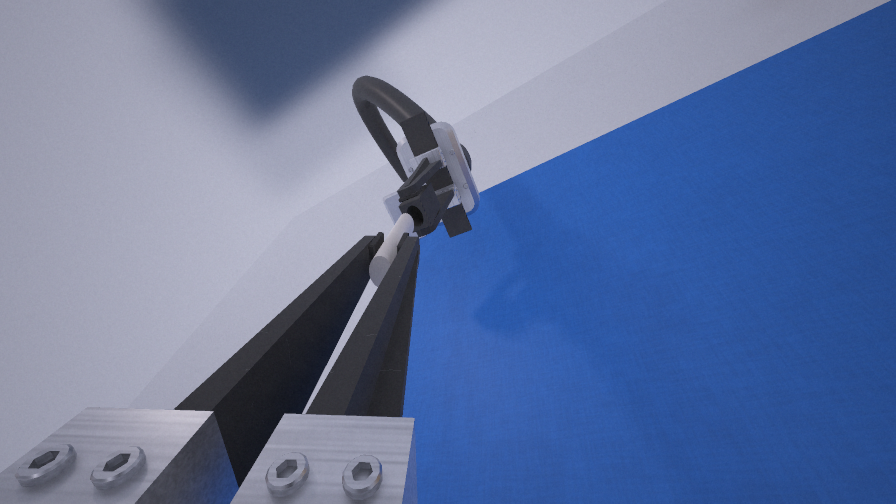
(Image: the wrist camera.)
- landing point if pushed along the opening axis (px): (412, 215)
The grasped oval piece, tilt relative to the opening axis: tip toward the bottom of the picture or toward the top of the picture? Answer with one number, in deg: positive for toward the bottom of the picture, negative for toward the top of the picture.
1
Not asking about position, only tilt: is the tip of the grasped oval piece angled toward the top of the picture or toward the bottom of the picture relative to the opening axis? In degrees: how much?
1 deg down
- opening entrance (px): (415, 216)
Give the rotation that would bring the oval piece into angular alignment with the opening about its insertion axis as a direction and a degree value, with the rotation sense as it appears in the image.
anticlockwise 23 deg
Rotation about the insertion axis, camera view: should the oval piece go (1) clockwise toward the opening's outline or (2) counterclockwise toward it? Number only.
2
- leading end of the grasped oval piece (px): (406, 224)
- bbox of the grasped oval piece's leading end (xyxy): [398, 213, 413, 236]
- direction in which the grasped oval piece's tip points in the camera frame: [0.03, -0.36, 0.93]
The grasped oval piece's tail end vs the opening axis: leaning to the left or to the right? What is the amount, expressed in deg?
3 deg right
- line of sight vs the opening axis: 19 deg
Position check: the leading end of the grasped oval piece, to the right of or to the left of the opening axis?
left
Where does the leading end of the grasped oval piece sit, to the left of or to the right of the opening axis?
left
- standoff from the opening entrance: 19 mm
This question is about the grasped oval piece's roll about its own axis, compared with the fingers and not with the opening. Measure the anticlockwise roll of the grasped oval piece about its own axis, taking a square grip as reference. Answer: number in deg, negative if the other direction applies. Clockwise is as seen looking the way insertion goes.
0
